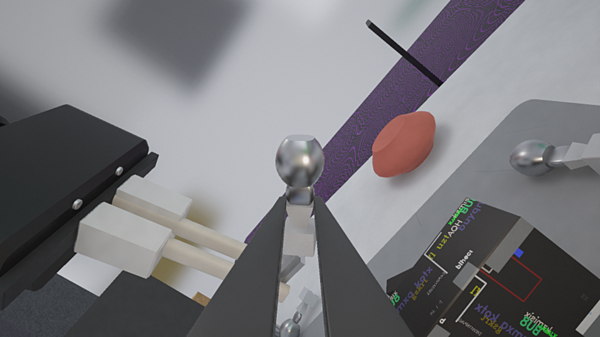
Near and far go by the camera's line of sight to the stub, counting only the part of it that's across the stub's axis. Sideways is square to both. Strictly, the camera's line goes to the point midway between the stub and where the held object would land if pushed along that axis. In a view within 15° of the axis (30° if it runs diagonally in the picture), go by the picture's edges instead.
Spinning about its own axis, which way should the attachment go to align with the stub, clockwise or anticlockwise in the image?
It should go anticlockwise.
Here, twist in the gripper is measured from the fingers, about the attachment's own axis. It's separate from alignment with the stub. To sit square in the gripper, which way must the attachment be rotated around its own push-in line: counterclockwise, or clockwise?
It must be rotated counterclockwise, by 8 degrees.
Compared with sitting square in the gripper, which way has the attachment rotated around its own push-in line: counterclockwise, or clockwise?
It has rotated clockwise, by 8 degrees.
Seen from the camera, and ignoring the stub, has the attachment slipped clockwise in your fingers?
Yes
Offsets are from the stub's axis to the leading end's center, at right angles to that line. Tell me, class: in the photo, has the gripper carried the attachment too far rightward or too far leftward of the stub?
It has carried it too far leftward.
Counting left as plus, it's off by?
1.9 mm
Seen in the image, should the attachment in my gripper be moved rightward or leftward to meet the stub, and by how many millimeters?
Rightward, 1.9 mm
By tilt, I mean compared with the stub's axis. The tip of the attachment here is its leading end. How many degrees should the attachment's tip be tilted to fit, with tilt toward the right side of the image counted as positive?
-36°
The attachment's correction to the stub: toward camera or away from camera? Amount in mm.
Away from camera, 2.5 mm.
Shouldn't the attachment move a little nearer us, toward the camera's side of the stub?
No
